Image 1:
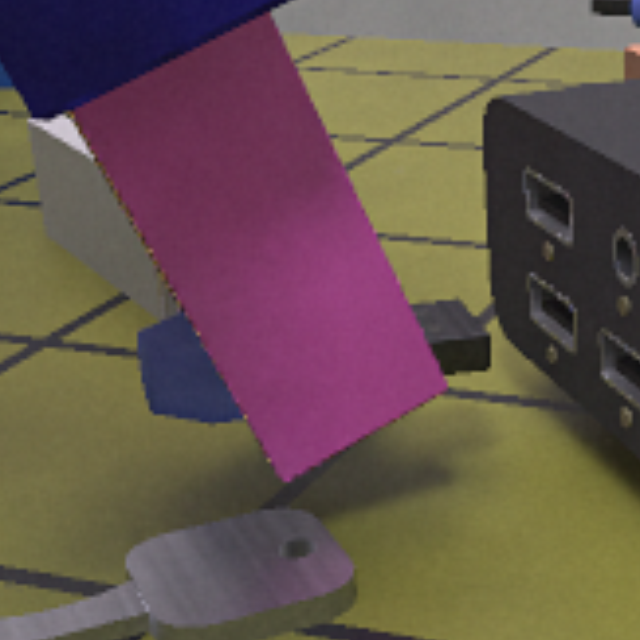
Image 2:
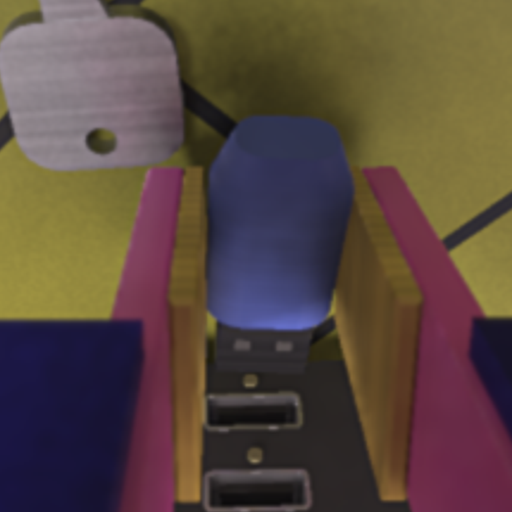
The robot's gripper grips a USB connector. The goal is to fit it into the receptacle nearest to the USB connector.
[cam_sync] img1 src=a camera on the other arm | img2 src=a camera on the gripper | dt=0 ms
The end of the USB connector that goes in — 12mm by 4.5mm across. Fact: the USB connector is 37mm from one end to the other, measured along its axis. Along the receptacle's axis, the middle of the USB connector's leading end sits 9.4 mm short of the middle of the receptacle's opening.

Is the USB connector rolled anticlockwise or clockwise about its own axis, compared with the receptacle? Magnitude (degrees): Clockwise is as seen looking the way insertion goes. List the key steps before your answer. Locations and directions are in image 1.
Across its tip, its midline runs from [475, 315] to [475, 351]
Matched to the receptacle, that would run from [474, 315] to [475, 351]
So it's rolled about 1° clockwise
So: 1° clockwise
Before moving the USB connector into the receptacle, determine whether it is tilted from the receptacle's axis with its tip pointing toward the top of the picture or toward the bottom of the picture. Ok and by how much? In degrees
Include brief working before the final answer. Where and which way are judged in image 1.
Tip at [475, 333]
30 mm back along its center line: [212, 364]
If it were straight, that would be at [217, 380]
The difference has a component of 17.4 px toward the top of the picture
At about 9.23 px/mm, that's 17.4 / 9.23 = 1.9 mm
Its rear end leans asin(1.9 / 30) = 4° that way, so its tip points toward the bottom of the picture
So: 4° down
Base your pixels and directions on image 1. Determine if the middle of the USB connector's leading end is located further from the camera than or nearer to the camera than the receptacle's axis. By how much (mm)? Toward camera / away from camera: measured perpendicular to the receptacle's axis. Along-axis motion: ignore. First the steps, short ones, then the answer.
Image 1: tip at [475, 333], receptacle at [551, 312]
Image 2: tip at [259, 359], receptacle at [252, 411]
Let g be the gap along the axis, d the offset away from image 1's camera, and s the offset downward in image 1
s ≈ 0.8 mm
In image 1 it looks 9.2 mm out along the axis: 0.93 g + 0.36 d = 9.2
In image 2 it looks 0.7 mm across the axis (right is positive): 0.9 d - 0.44 s = 0.7
Solving: g = 9.4 mm, d = 1.2 mm
So: 1.2 mm further
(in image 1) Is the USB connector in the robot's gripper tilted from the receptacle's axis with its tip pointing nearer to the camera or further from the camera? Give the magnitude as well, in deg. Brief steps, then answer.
If it were straight, the USB connector would be seen about 72° from end-on
It's seen about 74° from end-on
Its rear end leans 74 - 72 = 2° further from the camera, so its tip points nearer to the camera
So: 2° nearer
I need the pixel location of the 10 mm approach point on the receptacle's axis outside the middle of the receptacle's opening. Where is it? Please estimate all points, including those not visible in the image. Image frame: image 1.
[472, 326]
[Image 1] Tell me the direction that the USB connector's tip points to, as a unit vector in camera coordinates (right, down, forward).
[0.93, -0.12, 0.35]
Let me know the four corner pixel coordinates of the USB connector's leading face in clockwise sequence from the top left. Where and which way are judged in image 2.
[214, 345], [303, 348], [305, 374], [214, 372]
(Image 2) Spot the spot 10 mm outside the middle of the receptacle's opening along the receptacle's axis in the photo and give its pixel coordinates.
[253, 363]
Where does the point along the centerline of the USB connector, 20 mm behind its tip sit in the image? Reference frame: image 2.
[272, 253]
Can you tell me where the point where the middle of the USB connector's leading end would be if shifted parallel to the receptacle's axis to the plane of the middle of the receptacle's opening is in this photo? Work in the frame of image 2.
[257, 404]
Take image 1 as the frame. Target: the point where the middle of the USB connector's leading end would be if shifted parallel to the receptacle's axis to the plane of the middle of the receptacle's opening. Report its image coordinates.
[549, 319]
